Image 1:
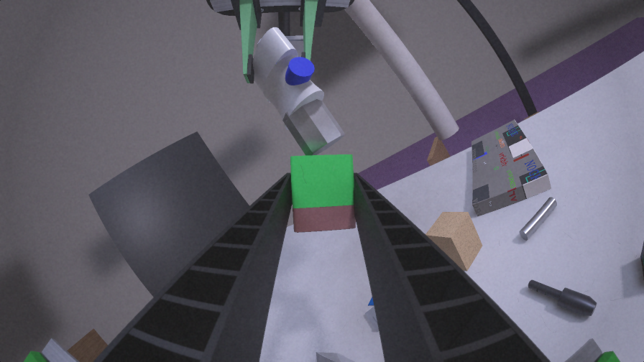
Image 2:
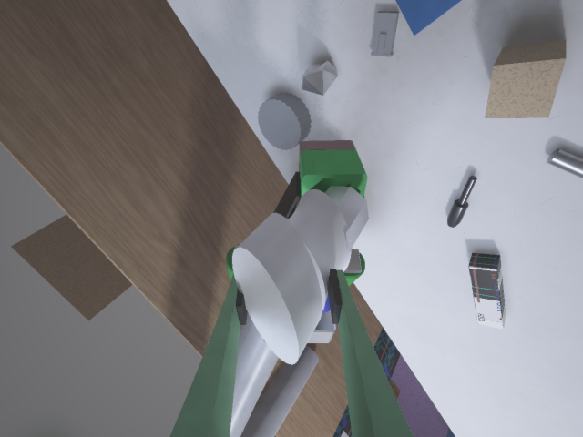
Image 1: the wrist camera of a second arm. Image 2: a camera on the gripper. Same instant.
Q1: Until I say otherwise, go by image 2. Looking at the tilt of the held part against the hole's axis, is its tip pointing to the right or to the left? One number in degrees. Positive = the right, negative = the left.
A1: 29
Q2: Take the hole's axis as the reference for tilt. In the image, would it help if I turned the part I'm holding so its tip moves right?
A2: No
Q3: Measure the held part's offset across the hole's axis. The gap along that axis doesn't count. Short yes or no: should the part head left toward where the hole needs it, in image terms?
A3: Yes
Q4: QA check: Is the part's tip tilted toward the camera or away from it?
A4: The tip is tilted 11° away from the camera.
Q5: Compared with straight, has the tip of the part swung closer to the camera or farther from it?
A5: farther
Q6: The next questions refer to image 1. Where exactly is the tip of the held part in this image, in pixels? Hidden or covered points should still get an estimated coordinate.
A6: (326, 146)
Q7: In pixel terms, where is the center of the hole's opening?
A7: (319, 158)
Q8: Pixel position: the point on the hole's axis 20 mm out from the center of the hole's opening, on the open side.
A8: (317, 125)
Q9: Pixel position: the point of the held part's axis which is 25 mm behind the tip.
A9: (304, 112)
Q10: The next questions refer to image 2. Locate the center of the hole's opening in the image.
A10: (332, 200)
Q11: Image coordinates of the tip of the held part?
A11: (344, 206)
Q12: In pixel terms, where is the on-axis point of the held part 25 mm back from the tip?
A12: (324, 235)
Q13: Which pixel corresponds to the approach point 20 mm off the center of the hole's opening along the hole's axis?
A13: (337, 225)
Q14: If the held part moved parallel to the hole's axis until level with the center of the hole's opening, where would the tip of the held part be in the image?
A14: (342, 198)
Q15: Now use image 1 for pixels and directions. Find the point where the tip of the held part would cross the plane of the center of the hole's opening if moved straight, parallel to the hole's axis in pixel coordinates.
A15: (327, 158)
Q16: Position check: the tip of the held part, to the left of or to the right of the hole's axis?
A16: Right
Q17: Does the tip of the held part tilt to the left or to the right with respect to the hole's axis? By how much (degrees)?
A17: 31 deg right
